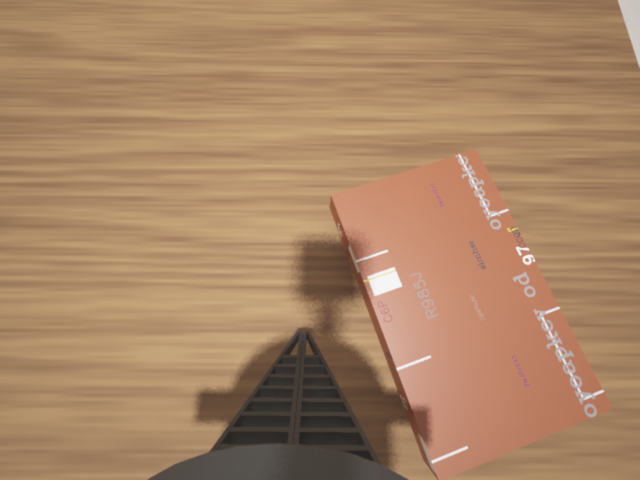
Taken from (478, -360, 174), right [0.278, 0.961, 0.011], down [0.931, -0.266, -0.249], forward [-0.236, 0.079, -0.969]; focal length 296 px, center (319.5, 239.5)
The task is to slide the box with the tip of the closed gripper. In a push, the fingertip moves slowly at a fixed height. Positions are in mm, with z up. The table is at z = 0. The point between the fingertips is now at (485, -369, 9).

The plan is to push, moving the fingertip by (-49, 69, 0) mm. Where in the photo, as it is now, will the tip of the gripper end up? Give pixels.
(394, 216)

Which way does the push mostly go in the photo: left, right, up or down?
up

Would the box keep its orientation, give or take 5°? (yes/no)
no

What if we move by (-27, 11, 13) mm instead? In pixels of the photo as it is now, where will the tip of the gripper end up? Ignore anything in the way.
(309, 276)

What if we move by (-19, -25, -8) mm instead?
(251, 313)
